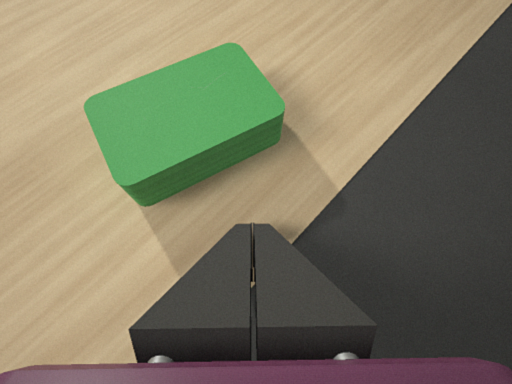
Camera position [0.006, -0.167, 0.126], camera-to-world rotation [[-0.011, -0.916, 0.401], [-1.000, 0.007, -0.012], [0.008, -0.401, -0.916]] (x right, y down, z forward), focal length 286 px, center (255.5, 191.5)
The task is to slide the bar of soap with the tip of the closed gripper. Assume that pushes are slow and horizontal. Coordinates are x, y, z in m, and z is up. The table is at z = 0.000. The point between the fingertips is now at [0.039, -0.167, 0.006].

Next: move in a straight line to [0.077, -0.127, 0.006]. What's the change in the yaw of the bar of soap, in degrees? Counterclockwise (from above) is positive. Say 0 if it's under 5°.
-23

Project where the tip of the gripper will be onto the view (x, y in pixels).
[169, 157]
